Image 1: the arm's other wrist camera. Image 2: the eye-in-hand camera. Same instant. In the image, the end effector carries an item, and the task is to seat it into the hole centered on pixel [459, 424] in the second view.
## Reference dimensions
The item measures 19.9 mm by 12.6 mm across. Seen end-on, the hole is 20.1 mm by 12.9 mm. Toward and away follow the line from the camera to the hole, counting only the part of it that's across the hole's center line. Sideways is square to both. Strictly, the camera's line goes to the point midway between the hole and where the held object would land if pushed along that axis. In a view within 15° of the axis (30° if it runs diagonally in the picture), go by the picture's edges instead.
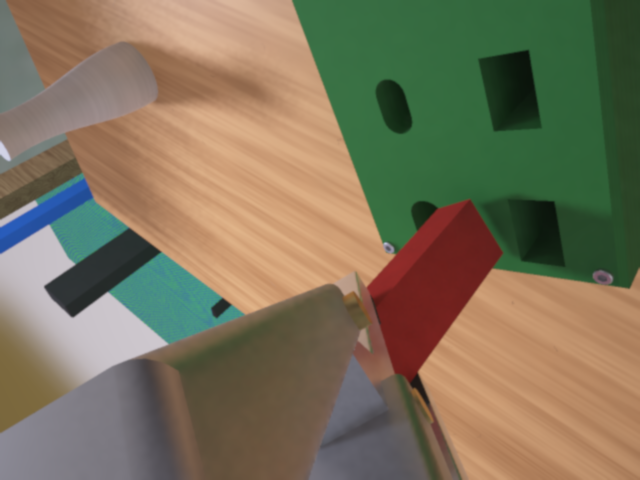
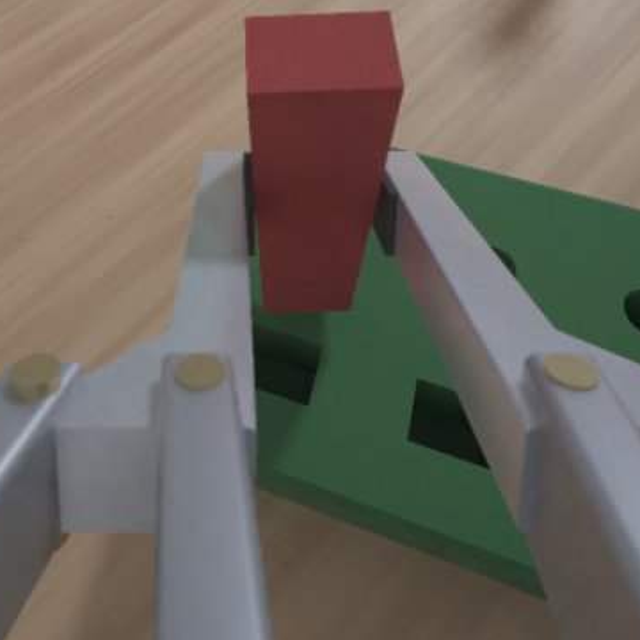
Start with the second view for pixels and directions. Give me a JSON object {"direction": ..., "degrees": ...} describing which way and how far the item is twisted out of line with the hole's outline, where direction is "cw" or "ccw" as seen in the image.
{"direction": "ccw", "degrees": 19}

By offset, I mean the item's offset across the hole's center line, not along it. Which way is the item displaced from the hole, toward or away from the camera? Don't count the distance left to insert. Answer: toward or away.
away

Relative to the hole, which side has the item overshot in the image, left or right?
Left

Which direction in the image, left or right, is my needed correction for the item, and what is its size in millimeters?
Right, 41.3 mm
